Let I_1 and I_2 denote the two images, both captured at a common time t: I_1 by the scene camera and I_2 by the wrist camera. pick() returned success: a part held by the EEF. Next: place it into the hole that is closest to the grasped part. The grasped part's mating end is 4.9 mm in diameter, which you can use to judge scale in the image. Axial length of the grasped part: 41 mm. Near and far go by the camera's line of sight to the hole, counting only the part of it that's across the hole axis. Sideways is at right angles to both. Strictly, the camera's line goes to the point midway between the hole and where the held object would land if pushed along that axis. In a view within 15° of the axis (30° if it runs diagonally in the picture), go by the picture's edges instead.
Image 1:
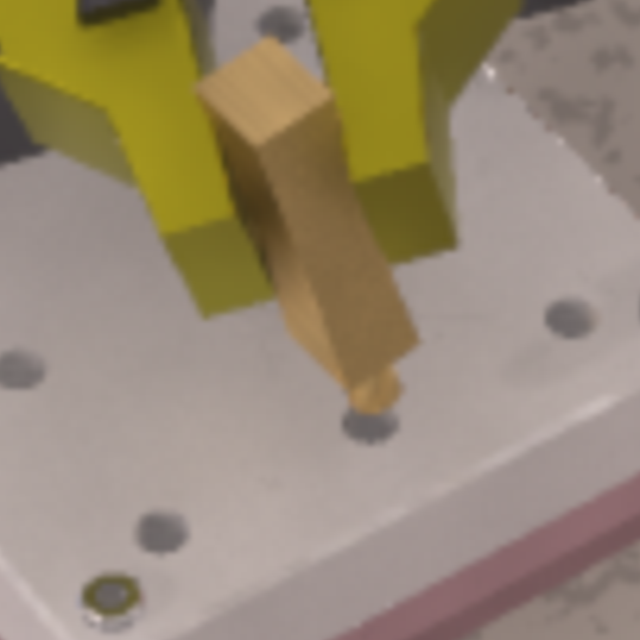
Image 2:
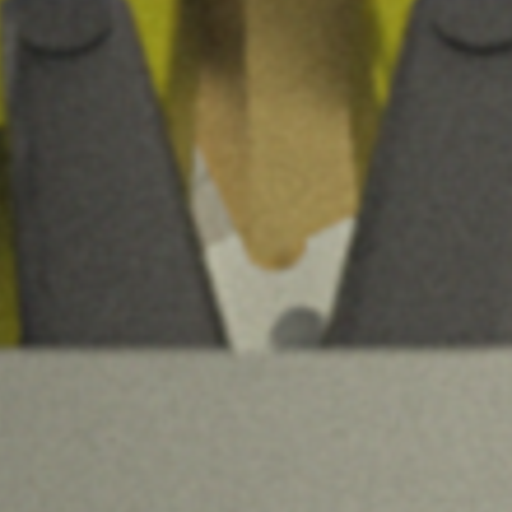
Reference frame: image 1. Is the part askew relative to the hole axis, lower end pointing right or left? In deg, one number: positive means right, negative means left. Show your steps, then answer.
Lower end at [375, 393]
30 mm back along its center line: [294, 175]
If it were straight, that would be at [365, 159]
The difference has a component of 72.0 px left
At about 11.87 px/mm, that's 72.0 / 11.87 = 6.1 mm
Its back end leans asin(6.1 / 30) = 12° that way, so its lower end points right
So: 12

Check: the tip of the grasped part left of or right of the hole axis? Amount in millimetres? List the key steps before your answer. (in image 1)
Lower end at [375, 393], hole at [370, 423]
Gap along the axis ≈ 7.7 mm
Pushed straight in, it lands at [377, 450]
Its miss has a component of 6.0 px right
Scale that way ≈ 11.05 px/mm
Offset = 6.0 / 11.05 = 0.5 mm
So: Right, 0.5 mm

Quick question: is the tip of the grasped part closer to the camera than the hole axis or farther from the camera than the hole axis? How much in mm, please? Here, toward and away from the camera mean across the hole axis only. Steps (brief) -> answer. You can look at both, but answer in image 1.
Image 1: lower end at [375, 393], hole at [370, 423]
Image 2: lower end at [274, 240], hole at [299, 341]
Let g be the gap along the axis, d the offset away from image 1's camera, and s the offset to the right in image 1
s ≈ 0.5 mm
In image 1 it looks 2.6 mm out along the axis: 0.66 g + 0.75 d = 2.6
In image 2 it looks 6.4 mm out along the axis: 0.46 g - 0.77 d + 0.43 s = 6.4
Solving: g = 7.8 mm, d = -3.4 mm
So: Closer, 3.4 mm

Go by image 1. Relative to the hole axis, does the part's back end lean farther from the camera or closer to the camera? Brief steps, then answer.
If it were straight, the part would be seen about 42° from end-on
It's seen about 41° from end-on
Its back end leans 42 - 41 = 1° closer to the camera, so its lower end points farther from the camera
So: Closer
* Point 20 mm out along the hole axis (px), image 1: [364, 273]
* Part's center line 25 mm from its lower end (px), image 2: [271, 25]
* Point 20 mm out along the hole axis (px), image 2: [238, 193]
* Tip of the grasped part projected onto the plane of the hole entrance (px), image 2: [296, 294]
